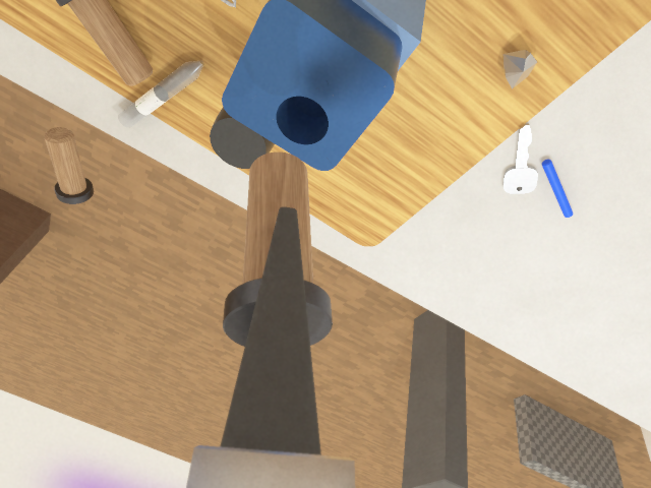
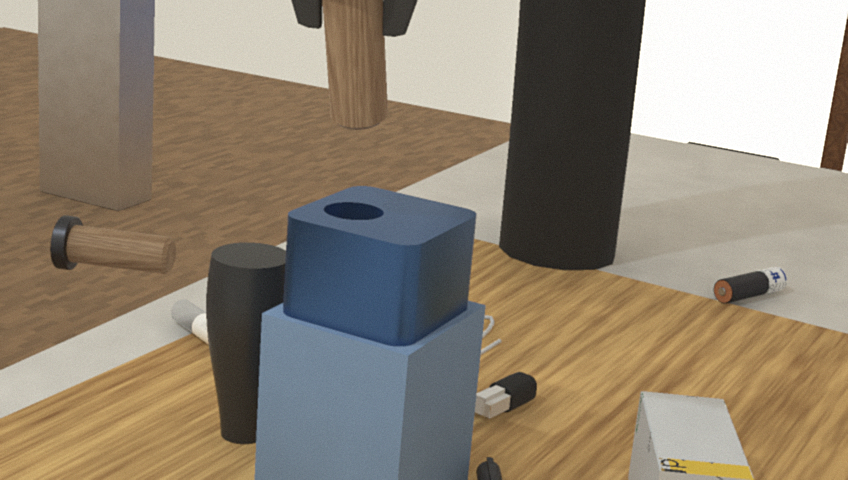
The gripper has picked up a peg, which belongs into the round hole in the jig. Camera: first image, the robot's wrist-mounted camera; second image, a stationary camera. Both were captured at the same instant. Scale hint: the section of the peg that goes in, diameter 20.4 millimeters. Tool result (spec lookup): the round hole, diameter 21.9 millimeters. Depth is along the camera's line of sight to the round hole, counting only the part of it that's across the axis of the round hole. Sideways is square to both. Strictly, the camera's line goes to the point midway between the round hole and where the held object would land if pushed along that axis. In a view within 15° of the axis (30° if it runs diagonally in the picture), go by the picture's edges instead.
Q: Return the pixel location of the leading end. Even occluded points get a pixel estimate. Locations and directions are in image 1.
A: (278, 170)

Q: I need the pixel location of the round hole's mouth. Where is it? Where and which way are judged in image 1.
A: (302, 121)

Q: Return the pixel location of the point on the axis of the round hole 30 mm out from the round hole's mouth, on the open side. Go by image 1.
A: (282, 163)

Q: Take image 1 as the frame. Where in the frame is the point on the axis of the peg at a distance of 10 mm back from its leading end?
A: (278, 190)

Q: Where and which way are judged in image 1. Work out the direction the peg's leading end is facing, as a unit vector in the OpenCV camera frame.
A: [-0.06, -0.79, 0.61]

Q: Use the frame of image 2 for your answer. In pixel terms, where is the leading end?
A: (359, 118)

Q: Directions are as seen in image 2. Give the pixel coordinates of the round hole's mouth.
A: (353, 210)

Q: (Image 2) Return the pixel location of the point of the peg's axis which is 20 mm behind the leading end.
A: (356, 67)

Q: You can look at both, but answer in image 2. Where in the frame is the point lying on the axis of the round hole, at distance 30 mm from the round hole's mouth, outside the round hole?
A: (359, 130)

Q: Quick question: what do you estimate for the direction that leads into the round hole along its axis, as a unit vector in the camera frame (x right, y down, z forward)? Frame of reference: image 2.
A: [-0.08, 0.95, 0.31]

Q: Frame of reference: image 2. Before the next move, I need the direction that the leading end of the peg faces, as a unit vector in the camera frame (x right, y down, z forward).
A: [0.02, 0.84, 0.55]

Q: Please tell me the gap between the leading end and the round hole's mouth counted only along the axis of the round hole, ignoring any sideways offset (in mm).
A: 34

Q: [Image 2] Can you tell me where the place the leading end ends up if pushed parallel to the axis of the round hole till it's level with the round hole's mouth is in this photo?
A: (353, 210)

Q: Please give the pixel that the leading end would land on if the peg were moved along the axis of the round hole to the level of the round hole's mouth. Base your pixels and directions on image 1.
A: (301, 121)

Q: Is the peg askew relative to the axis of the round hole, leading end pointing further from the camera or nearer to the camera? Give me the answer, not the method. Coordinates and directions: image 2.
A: further

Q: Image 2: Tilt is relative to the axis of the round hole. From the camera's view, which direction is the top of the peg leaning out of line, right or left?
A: Left

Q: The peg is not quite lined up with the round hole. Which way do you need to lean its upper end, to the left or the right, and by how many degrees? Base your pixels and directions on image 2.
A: To the right, 6°

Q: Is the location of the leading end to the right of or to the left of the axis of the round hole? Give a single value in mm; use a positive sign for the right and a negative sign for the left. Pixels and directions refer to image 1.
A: 0
